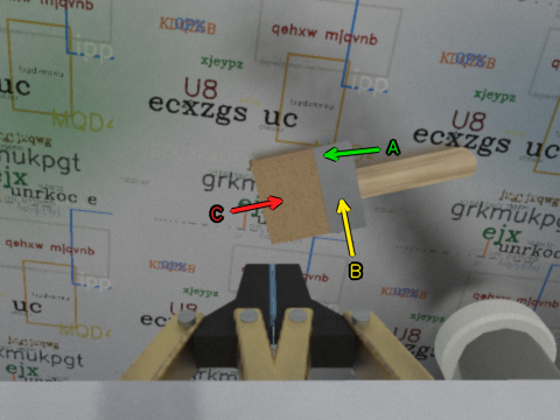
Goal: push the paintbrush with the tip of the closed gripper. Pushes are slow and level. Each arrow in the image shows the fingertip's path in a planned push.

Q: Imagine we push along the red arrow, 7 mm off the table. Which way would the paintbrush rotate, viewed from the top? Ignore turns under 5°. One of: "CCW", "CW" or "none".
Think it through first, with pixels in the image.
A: The push goes from (232, 211) to (280, 201).
In the image, it goes mostly right.
The center of mass is at (341, 187).
The push's line passes through the center of mass.
Pushing right, through the center of mass, slides it with almost no turn.
Answer: none
